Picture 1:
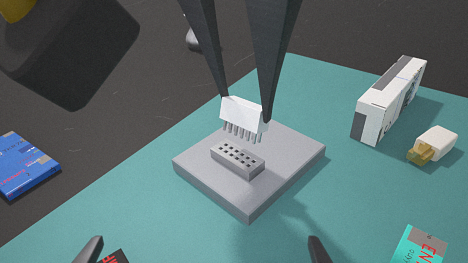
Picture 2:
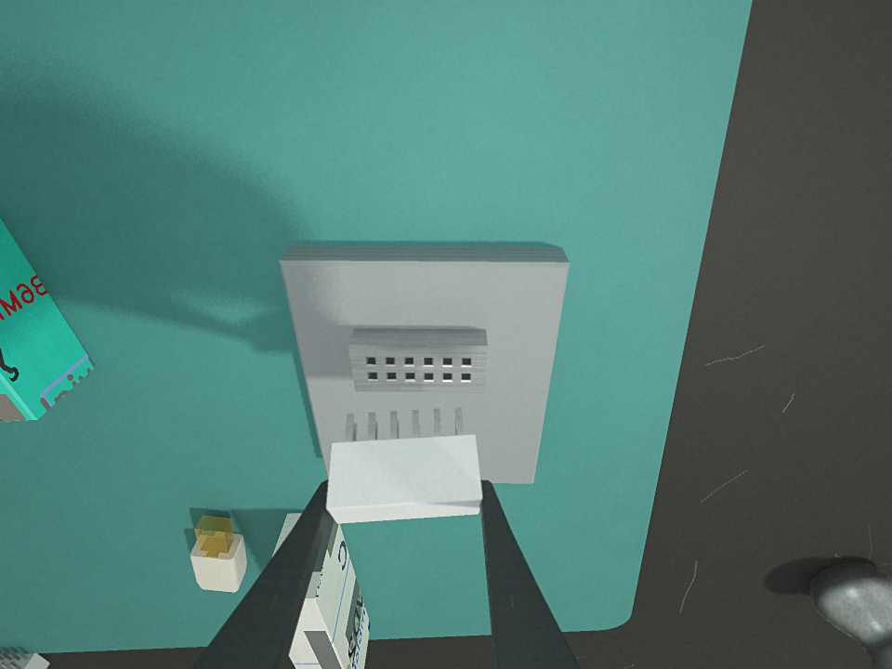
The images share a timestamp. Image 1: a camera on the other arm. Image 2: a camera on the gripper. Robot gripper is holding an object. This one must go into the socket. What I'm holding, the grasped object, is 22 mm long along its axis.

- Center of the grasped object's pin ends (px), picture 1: (241, 136)
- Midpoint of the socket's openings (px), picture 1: (236, 154)
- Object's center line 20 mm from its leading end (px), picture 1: (245, 106)
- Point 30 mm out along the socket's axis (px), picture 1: (235, 118)
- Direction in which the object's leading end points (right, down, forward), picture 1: [-0.15, 0.94, 0.32]
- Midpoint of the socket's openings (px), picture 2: (418, 369)
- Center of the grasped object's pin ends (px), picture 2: (405, 416)
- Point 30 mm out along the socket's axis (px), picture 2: (409, 456)
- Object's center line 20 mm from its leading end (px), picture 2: (406, 501)
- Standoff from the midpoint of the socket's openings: 16 mm
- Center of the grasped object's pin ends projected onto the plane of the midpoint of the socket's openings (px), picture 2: (410, 376)
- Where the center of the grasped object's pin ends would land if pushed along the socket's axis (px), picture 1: (241, 154)

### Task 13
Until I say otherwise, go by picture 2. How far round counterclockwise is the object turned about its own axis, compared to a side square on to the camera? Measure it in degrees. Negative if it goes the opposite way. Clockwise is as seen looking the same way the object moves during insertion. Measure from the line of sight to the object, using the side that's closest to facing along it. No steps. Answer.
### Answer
+3

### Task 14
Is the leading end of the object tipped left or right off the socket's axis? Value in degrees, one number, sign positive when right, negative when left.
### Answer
-7

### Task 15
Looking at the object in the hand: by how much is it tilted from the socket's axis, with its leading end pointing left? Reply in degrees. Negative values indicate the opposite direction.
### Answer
+7

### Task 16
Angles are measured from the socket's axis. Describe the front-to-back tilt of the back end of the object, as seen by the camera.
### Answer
Leaning away from the camera

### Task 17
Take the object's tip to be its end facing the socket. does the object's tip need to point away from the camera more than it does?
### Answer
yes

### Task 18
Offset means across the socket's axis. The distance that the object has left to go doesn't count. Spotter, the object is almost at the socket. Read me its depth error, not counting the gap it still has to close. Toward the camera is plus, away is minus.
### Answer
-2 mm

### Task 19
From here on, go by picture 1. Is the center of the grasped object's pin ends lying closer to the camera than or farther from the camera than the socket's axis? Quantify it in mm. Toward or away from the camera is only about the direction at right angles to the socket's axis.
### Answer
0 mm
